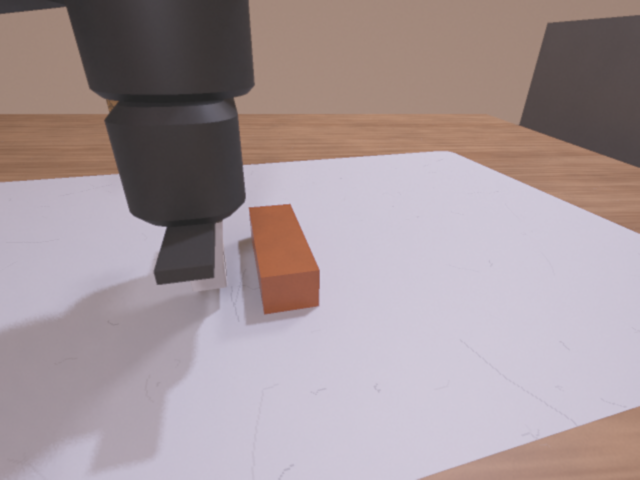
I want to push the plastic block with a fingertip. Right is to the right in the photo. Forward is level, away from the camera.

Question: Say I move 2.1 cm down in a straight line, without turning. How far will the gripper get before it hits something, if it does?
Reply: About 1.3 cm
